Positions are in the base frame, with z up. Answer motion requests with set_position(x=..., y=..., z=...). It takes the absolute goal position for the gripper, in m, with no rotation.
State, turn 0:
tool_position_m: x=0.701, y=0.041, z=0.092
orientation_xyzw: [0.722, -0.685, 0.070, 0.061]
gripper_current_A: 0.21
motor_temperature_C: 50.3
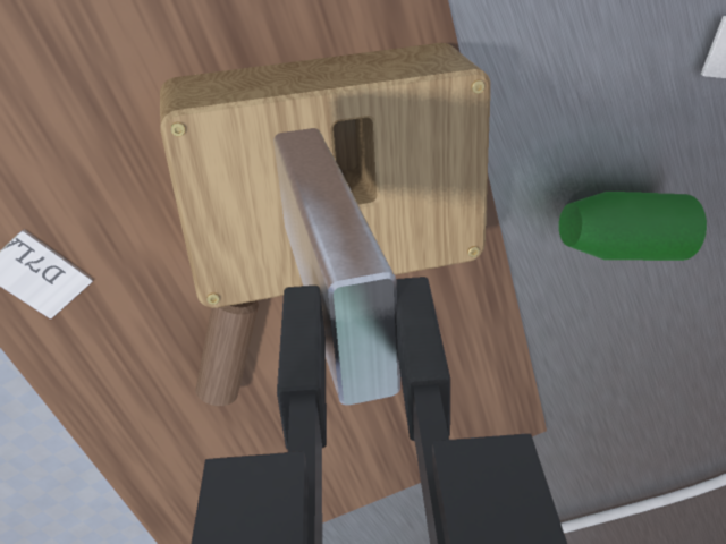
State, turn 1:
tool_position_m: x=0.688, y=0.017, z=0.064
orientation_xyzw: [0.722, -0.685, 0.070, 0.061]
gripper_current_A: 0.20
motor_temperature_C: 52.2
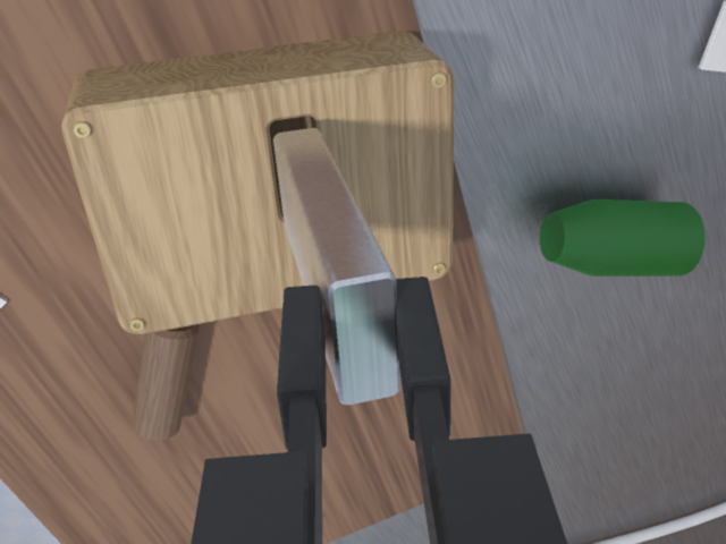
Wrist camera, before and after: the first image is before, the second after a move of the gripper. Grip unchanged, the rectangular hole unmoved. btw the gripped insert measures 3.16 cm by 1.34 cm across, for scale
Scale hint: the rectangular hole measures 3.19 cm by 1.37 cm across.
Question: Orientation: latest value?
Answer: [0.722, -0.685, 0.070, 0.061]
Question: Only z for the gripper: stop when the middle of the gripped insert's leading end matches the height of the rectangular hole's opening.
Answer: set_position(x=0.688, y=0.017, z=0.057)
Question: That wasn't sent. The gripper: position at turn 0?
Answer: x=0.701, y=0.041, z=0.092
